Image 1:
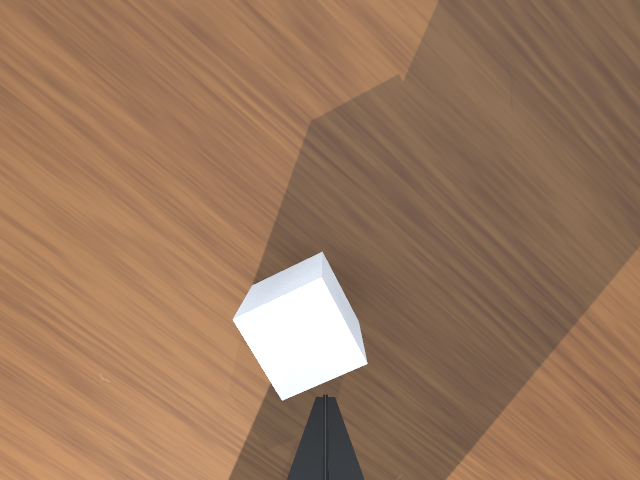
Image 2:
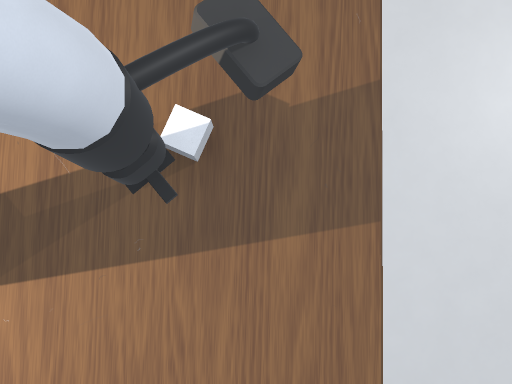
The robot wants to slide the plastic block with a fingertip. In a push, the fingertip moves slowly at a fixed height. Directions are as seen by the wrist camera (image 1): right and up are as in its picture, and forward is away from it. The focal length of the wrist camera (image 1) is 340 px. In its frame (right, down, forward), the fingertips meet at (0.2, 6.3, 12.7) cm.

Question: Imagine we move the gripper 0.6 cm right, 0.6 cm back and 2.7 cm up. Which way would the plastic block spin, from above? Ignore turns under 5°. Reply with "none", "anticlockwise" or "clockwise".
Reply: anticlockwise
